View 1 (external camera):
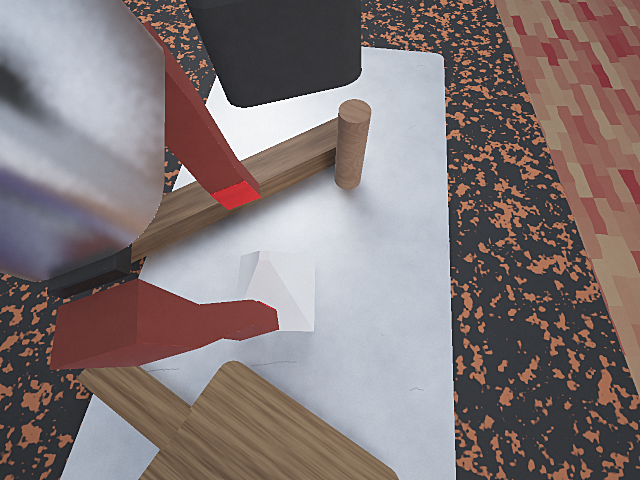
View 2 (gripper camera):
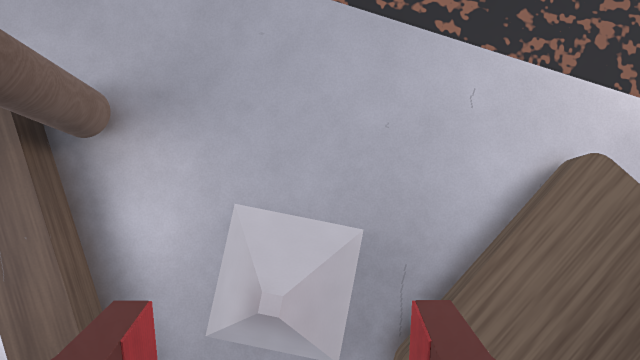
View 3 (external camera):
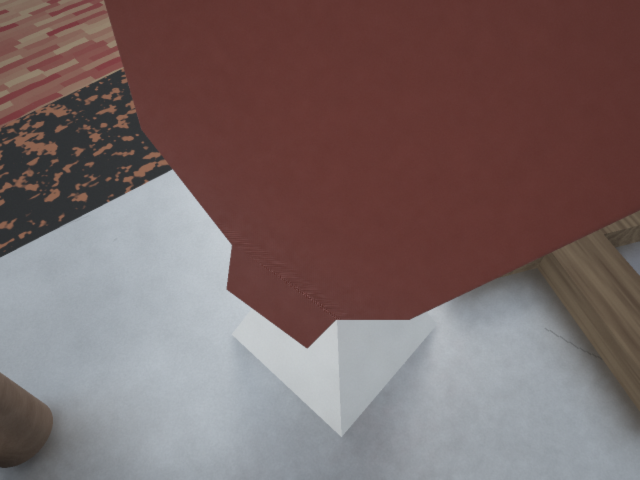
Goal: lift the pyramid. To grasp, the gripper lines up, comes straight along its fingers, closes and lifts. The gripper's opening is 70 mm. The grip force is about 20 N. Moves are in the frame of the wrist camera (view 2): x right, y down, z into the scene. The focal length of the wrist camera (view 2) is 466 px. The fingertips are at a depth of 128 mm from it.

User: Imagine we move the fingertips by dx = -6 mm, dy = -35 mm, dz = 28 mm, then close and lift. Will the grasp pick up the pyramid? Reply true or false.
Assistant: false

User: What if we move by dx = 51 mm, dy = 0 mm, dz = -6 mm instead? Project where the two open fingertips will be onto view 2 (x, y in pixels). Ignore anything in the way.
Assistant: (343, 345) and (608, 345)

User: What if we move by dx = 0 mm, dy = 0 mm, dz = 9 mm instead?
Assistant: (166, 327) and (404, 327)

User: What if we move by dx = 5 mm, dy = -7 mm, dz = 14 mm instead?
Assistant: (189, 299) and (418, 299)
